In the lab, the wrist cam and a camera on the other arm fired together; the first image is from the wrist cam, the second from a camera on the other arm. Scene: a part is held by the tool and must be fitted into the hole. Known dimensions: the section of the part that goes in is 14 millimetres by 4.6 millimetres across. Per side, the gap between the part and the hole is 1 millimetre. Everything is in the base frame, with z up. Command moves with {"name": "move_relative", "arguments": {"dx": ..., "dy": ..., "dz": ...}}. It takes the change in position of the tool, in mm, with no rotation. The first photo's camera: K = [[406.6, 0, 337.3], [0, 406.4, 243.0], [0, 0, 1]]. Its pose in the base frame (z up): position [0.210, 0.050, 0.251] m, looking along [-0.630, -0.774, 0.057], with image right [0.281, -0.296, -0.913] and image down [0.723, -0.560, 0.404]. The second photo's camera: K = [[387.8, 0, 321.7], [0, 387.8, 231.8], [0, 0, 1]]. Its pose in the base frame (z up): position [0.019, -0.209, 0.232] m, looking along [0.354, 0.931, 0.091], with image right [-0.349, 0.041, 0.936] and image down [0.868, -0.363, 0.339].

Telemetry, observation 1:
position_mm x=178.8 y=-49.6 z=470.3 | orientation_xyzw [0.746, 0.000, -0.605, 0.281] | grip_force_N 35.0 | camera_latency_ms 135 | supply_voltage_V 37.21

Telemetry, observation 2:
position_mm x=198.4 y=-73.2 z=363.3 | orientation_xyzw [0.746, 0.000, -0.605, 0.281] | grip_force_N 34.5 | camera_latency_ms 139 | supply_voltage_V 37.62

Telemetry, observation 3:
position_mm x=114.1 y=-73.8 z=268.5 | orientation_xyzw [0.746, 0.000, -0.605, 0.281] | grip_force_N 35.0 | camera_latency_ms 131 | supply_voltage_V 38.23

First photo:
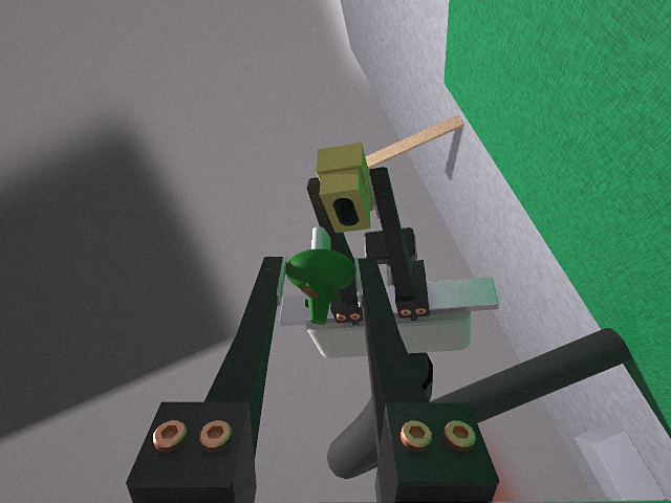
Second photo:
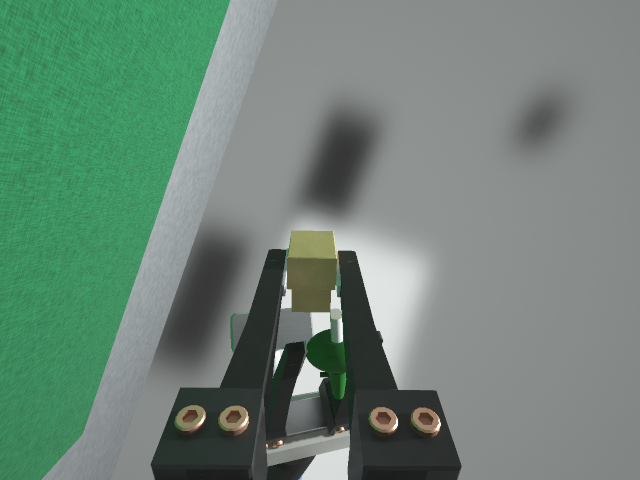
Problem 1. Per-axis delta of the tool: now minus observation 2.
x=-84.3 y=-0.6 z=-94.8
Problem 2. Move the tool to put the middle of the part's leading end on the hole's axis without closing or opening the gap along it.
{"name": "move_relative", "arguments": {"dx": 3.4, "dy": 2.4, "dz": -10.0}}
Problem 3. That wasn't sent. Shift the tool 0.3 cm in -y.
{"name": "move_relative", "arguments": {"dx": 0.0, "dy": -3.0, "dz": 0.0}}
